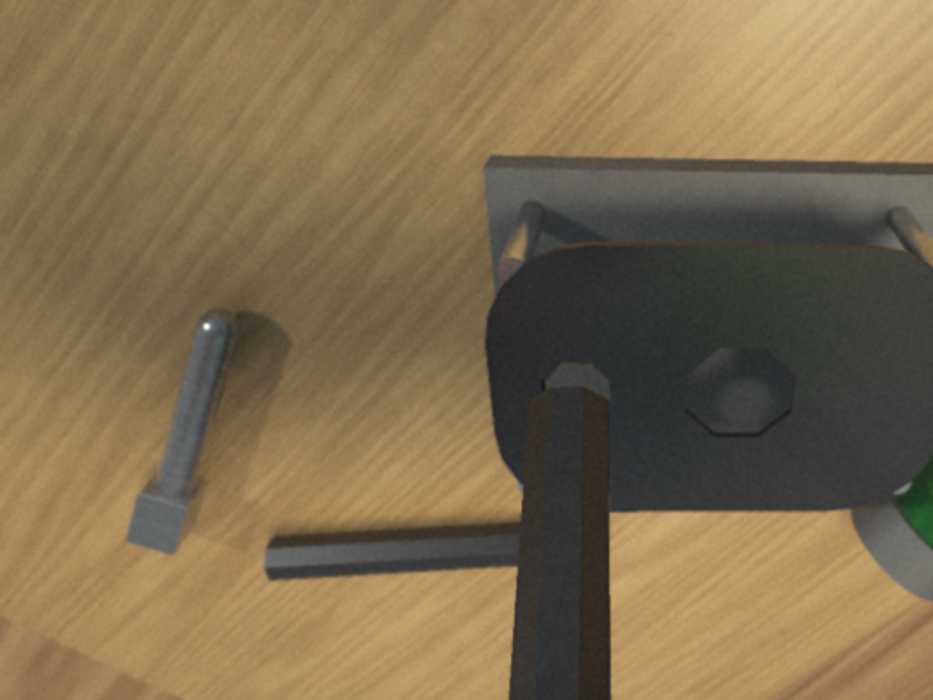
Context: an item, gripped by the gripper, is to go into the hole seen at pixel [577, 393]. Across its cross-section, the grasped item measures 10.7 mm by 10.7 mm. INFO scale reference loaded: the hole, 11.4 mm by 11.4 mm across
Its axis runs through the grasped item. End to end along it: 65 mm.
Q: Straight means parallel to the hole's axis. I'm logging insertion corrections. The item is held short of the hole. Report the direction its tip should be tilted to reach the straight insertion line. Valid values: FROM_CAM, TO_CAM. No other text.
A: FROM_CAM

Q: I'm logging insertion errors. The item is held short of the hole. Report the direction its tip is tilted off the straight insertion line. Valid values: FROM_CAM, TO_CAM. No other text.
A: TO_CAM

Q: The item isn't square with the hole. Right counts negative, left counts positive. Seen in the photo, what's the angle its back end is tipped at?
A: -5°

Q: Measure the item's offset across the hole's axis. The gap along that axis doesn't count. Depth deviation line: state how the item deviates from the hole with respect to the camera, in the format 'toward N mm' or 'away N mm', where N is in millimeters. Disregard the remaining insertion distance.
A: toward 15.6 mm
